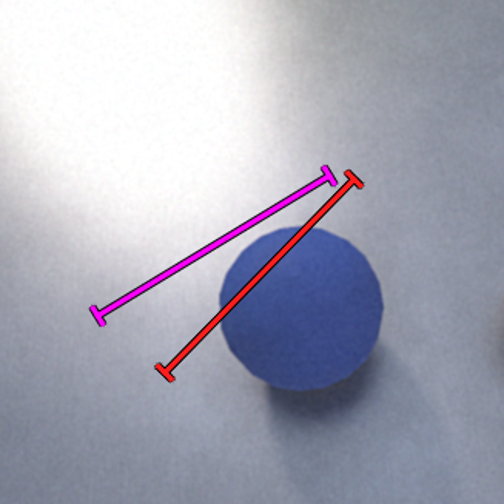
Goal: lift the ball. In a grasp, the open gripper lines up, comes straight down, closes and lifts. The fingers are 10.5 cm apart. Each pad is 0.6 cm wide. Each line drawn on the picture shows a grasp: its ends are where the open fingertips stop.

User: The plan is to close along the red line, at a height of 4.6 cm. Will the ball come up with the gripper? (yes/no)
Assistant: no
